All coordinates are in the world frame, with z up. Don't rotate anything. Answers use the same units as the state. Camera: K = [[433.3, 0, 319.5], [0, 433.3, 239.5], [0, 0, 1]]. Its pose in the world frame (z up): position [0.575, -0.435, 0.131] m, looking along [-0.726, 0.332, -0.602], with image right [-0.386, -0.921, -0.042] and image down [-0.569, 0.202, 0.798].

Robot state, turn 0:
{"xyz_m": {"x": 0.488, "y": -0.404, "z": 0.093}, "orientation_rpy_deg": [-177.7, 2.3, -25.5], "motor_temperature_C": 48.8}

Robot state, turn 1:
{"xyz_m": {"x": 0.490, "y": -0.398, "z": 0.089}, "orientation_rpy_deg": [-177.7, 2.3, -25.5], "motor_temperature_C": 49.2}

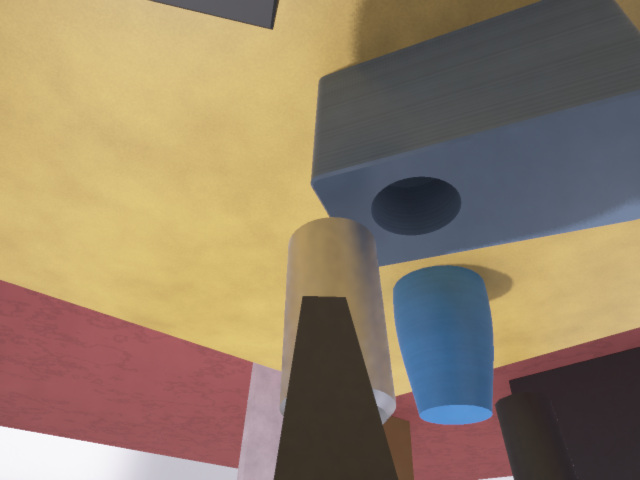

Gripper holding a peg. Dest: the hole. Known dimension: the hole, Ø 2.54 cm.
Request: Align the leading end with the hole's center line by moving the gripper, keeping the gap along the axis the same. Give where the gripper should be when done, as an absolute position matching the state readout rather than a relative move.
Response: {"x": 0.483, "y": -0.421, "z": 0.089}

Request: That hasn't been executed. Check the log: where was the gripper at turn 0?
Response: {"x": 0.488, "y": -0.404, "z": 0.093}

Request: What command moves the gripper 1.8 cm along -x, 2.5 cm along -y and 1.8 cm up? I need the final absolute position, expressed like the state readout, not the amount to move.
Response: {"x": 0.472, "y": -0.423, "z": 0.107}
